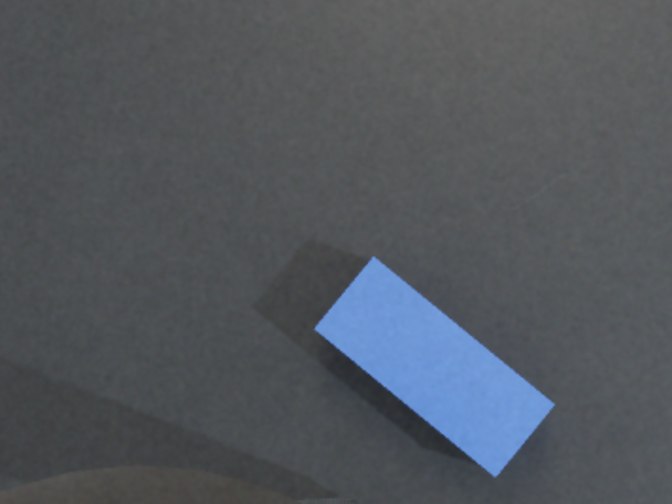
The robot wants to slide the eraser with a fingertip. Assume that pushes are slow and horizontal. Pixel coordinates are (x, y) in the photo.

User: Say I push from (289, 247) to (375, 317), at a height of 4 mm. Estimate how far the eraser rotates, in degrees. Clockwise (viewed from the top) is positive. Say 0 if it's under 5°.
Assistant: 0
